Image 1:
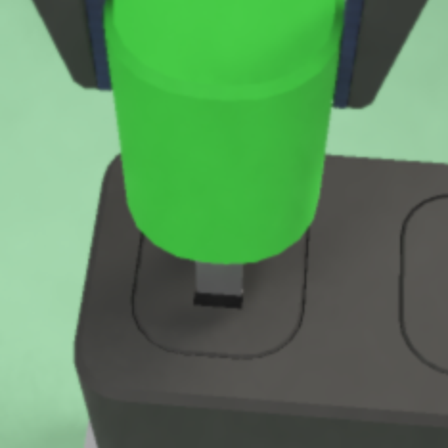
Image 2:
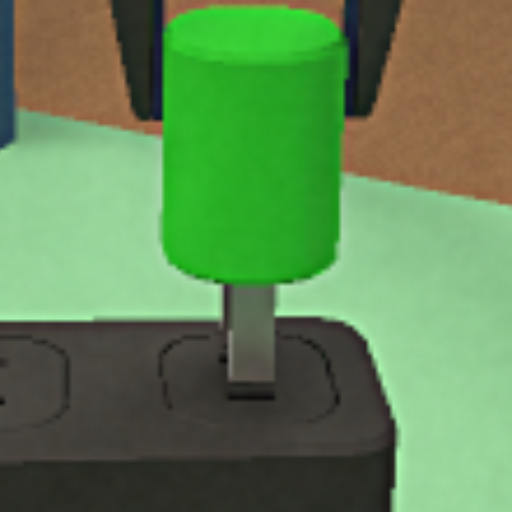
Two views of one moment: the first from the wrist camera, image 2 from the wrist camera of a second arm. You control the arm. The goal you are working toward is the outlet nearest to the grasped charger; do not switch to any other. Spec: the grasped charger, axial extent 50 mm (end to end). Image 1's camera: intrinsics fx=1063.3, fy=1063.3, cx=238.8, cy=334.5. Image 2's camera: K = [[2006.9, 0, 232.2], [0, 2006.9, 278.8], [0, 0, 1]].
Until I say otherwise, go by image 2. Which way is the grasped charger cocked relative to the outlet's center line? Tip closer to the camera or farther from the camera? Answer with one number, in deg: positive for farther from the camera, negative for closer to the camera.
0

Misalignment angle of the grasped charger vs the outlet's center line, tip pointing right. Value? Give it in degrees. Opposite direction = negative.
0
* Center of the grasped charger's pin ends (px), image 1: [223, 252]
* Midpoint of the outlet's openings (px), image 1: [222, 262]
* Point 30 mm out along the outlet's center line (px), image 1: [222, 132]
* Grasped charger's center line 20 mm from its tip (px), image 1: [224, 169]
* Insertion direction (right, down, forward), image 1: [-0.02, 0.47, 0.88]
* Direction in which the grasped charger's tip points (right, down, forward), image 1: [-0.02, 0.46, 0.89]
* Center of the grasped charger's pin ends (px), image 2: [246, 362]
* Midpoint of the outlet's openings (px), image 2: [247, 377]
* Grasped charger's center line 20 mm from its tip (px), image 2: [249, 233]
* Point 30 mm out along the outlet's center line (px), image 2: [252, 182]
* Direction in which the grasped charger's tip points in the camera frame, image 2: [-0.02, 0.92, 0.38]
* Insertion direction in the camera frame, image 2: [-0.02, 0.92, 0.39]
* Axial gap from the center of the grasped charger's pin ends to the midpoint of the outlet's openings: 2 mm
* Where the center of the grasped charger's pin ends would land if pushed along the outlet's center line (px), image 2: [246, 378]
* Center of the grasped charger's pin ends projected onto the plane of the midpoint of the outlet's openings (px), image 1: [223, 261]
